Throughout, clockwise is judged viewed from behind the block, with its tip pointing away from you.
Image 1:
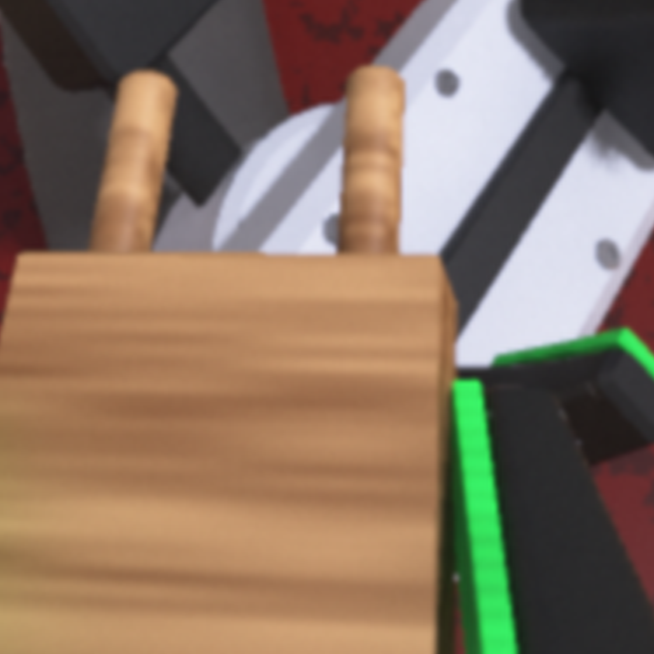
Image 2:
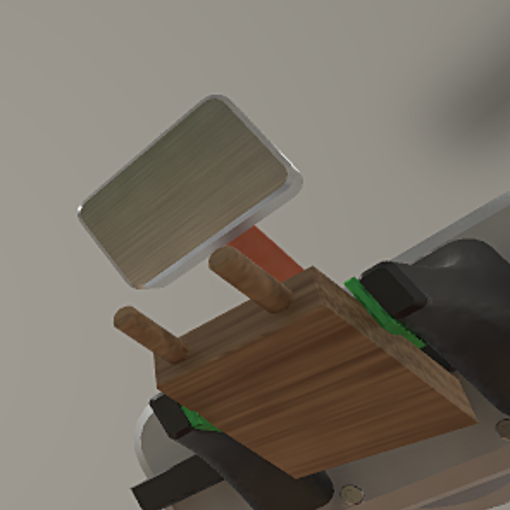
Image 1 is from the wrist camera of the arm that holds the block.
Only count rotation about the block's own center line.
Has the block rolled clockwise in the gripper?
No
